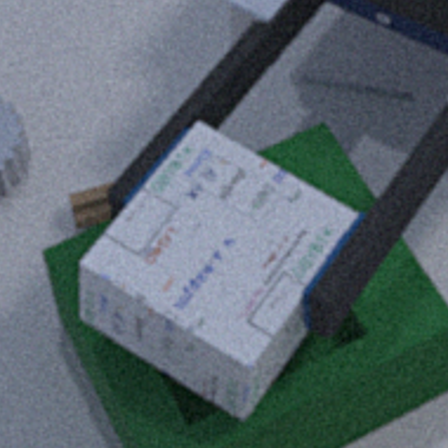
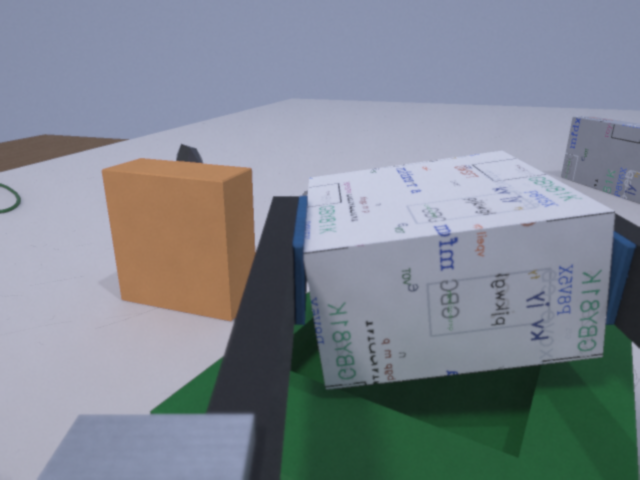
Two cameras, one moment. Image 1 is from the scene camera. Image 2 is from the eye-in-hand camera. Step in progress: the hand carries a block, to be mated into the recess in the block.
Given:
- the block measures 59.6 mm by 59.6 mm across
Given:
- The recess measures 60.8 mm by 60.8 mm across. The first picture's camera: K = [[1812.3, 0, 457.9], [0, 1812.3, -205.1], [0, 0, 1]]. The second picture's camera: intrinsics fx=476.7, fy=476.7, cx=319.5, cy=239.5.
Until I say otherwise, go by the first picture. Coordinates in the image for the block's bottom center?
(218, 294)
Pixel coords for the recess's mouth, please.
(236, 304)
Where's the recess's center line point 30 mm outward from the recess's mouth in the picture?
(228, 248)
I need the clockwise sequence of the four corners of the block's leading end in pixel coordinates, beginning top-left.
(194, 178), (349, 270), (244, 421), (80, 318)
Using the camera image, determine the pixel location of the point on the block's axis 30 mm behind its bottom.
(222, 244)
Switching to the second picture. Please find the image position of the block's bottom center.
(432, 305)
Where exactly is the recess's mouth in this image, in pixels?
(419, 337)
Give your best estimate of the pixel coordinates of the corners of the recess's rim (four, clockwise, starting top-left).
(262, 360), (365, 272), (552, 318), (518, 458)
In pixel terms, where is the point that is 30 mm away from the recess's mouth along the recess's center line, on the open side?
(429, 235)
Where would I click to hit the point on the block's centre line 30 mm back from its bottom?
(425, 201)
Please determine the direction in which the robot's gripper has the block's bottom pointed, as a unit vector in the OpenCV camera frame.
[0.14, 0.92, 0.36]
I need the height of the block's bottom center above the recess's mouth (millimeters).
7.9 mm
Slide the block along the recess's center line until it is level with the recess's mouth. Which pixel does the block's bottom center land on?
(429, 330)
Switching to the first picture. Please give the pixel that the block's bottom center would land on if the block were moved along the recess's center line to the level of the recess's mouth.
(220, 308)
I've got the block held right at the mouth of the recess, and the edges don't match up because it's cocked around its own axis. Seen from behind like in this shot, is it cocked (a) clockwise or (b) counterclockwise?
b
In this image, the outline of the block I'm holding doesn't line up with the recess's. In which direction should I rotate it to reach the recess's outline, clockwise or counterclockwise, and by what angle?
Clockwise, 30°.
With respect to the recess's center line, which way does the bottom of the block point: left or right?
Left
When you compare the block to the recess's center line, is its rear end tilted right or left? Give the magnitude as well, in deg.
Right, 7°
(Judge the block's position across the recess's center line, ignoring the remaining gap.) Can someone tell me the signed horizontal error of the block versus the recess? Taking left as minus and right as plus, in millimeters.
-5.2 mm
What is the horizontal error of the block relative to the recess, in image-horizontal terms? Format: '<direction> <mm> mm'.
left 5.2 mm
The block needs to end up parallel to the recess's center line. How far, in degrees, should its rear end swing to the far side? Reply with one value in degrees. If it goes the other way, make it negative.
6
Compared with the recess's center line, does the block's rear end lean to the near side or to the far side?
Near side
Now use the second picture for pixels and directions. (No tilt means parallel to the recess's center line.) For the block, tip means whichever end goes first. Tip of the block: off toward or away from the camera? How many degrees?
Away, 3°
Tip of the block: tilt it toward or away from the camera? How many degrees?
Toward, 3°
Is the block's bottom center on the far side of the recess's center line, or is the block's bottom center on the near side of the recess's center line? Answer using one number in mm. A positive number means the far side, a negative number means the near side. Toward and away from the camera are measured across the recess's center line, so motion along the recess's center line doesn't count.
4.7
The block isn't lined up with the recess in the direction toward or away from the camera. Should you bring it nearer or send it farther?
Nearer
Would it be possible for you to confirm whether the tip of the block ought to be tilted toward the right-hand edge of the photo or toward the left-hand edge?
It ought to be tilted toward the left-hand edge.
